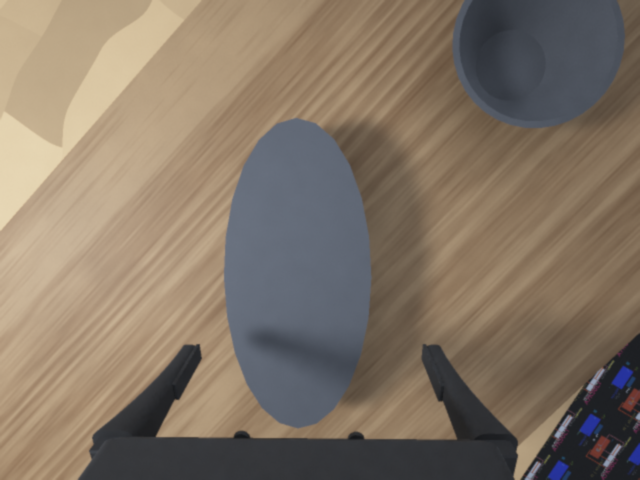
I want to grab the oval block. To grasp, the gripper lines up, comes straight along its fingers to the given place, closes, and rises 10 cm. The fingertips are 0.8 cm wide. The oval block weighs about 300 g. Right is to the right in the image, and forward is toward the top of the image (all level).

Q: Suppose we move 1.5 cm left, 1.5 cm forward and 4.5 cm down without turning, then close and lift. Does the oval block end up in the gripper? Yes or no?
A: Yes
